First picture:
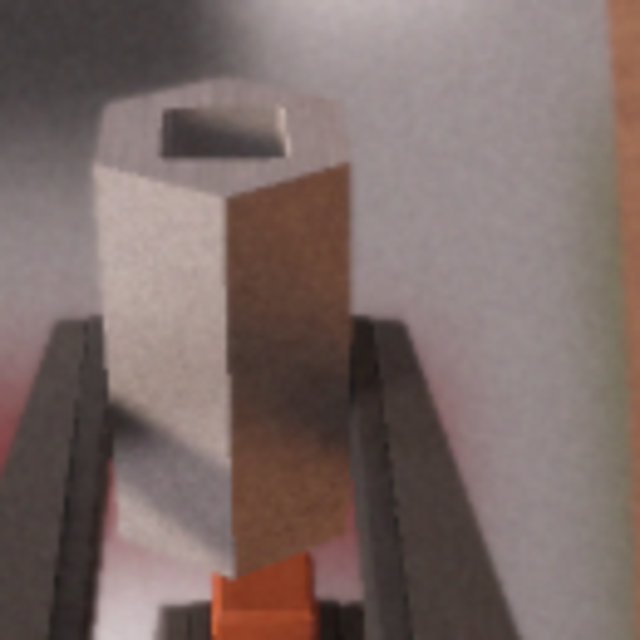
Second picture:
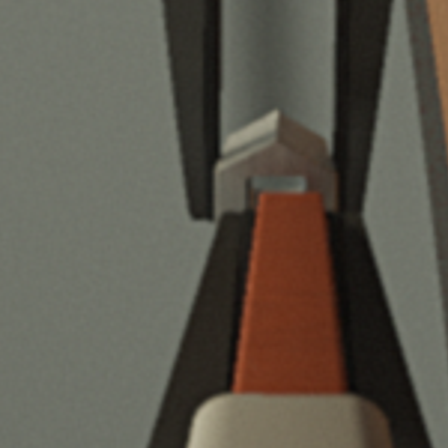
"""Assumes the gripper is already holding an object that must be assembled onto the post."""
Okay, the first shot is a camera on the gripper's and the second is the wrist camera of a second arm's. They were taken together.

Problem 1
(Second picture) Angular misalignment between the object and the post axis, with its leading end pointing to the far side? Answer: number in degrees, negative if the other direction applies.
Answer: -3

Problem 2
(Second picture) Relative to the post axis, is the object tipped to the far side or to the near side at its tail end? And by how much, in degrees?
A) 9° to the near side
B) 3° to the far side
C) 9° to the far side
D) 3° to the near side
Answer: B

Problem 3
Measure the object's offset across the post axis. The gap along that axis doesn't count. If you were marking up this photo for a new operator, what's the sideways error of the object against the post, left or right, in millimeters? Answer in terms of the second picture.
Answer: Left, 3 mm

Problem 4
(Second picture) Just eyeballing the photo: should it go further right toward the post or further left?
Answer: It should go further right.
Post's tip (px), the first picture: (264, 581)
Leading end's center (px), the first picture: (233, 500)
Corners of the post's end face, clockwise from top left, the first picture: (220, 552), (306, 551), (309, 610), (220, 611)
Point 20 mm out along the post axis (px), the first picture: (264, 421)
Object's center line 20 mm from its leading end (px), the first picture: (228, 317)
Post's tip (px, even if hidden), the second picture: (291, 221)
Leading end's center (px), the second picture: (275, 205)
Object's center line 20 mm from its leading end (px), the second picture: (276, 181)
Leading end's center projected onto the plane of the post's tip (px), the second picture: (274, 223)
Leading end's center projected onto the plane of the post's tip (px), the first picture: (234, 577)
